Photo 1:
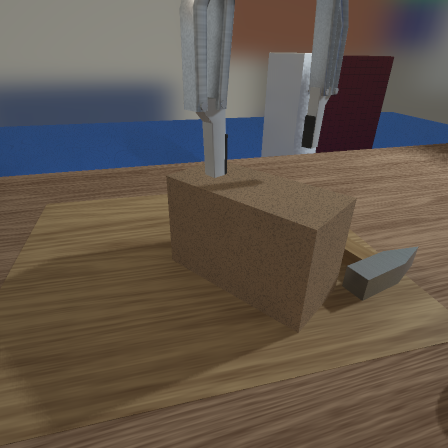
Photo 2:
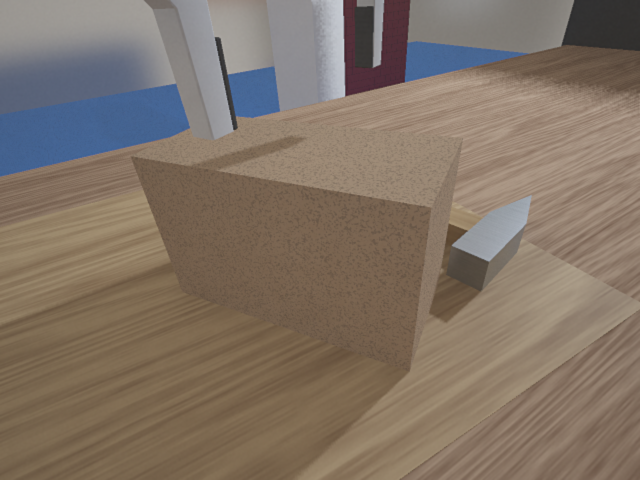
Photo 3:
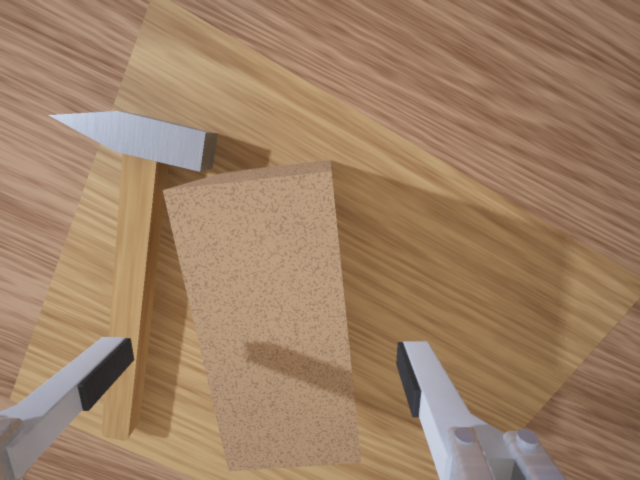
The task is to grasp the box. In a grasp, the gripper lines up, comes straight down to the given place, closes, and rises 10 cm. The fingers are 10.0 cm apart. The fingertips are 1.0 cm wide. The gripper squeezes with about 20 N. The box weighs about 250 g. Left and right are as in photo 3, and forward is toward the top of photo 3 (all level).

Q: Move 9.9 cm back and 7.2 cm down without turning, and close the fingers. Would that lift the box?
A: No
